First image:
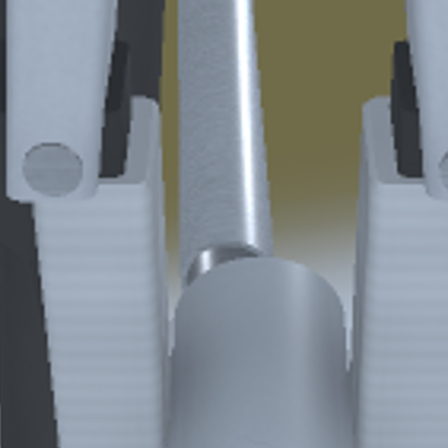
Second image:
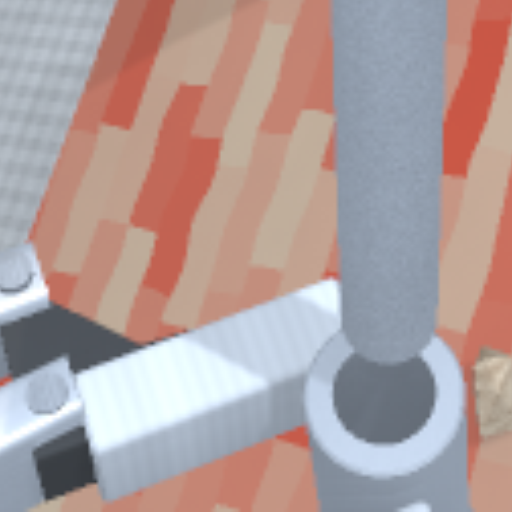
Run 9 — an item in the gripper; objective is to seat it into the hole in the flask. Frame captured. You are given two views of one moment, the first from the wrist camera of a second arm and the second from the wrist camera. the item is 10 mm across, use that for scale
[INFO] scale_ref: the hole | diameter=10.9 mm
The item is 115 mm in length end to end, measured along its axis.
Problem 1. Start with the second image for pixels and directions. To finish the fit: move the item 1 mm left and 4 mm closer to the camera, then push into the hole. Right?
Not yet. Swing the item's back end 2° left and 3° closer to the camera, pivoting on its tip. Then make that move, and slide it straight in.
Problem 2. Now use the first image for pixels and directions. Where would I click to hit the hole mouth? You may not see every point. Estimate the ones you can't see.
(259, 321)
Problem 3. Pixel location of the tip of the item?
(228, 280)
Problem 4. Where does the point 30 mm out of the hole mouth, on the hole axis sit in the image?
(256, 146)
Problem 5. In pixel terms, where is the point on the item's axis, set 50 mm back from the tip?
(217, 49)
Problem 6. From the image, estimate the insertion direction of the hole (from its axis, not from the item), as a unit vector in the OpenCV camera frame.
[0.01, 0.68, -0.73]
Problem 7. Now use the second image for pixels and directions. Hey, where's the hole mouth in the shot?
(384, 392)
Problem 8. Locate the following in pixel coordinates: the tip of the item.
(389, 317)
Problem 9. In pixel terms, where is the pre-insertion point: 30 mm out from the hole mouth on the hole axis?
(371, 252)
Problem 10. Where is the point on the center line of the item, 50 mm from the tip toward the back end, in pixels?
(389, 20)
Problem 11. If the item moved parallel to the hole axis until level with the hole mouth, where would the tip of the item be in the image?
(392, 357)
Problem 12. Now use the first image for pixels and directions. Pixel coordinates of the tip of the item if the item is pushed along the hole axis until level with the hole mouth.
(227, 337)
